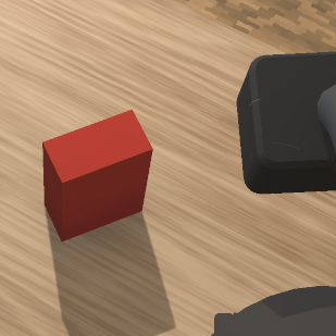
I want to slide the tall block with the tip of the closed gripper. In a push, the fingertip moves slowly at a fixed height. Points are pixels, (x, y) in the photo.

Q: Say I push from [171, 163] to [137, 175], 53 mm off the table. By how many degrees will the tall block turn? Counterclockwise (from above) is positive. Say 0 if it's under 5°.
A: -14
